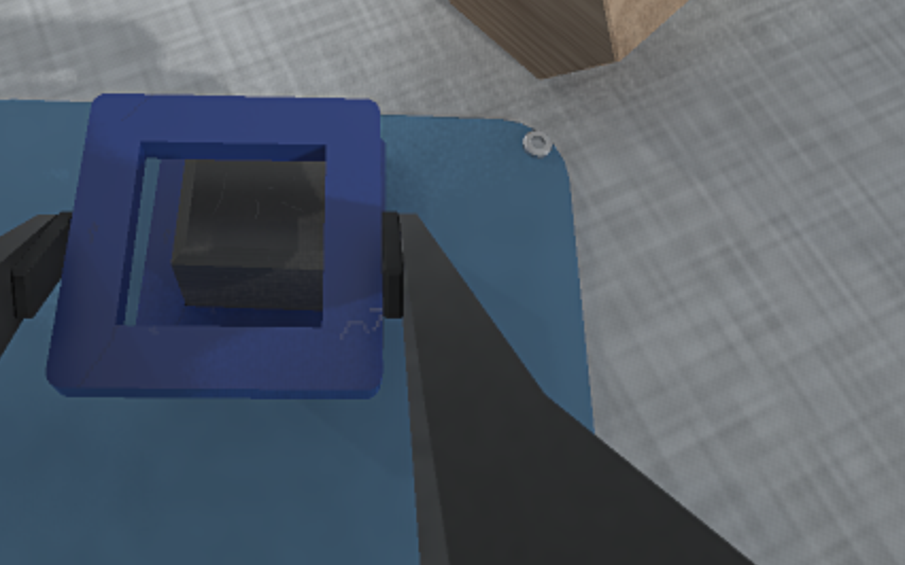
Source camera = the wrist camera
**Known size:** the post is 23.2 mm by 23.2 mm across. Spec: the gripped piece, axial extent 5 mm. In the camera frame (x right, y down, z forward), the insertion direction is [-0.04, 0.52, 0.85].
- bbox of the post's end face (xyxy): [185, 122, 331, 251]
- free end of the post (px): [261, 184]
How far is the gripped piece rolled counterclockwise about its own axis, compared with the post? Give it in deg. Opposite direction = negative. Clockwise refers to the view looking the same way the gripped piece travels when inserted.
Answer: 1
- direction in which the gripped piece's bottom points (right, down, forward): [-0.05, 0.52, 0.85]
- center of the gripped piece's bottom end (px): [229, 244]
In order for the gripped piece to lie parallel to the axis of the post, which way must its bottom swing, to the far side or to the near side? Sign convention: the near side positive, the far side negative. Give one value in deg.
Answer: 0
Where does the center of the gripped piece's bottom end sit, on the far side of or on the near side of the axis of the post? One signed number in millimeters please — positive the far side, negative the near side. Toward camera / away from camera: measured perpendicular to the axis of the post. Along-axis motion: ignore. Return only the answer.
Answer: -12.3
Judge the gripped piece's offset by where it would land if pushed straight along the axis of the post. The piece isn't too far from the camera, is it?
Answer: No, it isn't.
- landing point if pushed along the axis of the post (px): [235, 273]
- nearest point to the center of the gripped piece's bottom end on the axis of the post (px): [257, 151]
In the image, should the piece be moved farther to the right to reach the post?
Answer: Yes
